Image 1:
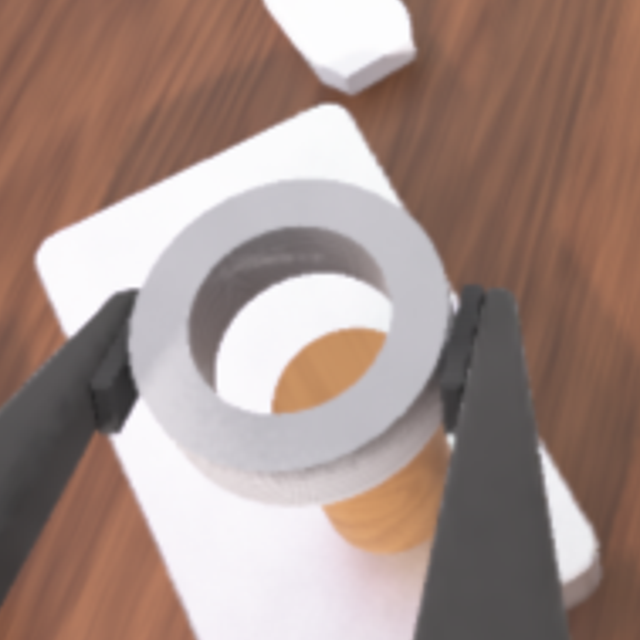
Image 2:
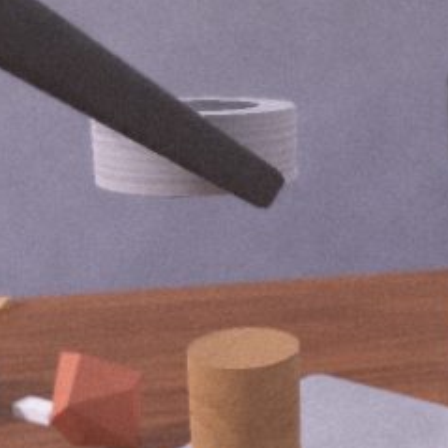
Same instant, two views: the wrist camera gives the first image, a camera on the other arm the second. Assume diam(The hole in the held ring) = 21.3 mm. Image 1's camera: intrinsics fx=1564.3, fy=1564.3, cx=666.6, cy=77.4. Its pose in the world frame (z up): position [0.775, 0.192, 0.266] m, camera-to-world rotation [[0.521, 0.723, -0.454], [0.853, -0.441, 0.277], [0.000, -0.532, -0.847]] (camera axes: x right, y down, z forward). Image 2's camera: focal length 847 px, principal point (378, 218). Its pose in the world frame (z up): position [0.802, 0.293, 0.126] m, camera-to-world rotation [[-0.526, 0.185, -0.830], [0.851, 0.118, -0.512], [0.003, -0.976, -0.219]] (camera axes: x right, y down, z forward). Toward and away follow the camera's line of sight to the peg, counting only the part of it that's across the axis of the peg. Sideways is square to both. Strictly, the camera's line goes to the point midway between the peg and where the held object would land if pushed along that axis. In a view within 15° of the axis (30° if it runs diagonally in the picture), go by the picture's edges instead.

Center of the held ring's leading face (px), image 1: (312, 361)
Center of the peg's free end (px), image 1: (349, 399)
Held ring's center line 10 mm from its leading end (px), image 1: (294, 325)
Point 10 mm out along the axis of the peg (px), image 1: (335, 371)
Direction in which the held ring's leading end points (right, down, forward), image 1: [0.00, 0.53, 0.85]
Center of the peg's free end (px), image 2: (243, 346)
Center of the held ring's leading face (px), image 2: (198, 178)
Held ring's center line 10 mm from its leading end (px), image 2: (196, 119)
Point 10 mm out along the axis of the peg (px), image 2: (241, 295)
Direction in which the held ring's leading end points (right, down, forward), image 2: [0.00, 0.98, 0.22]
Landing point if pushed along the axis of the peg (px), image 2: (206, 358)
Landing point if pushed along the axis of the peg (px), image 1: (360, 455)
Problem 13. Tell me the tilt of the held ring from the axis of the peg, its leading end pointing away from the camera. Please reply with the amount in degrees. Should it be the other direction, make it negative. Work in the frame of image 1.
0.0
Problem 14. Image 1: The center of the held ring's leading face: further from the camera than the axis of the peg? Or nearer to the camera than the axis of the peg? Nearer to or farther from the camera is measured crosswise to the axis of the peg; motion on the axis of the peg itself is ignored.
Nearer
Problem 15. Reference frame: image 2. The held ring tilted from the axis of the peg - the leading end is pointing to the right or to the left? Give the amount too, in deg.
0.0°
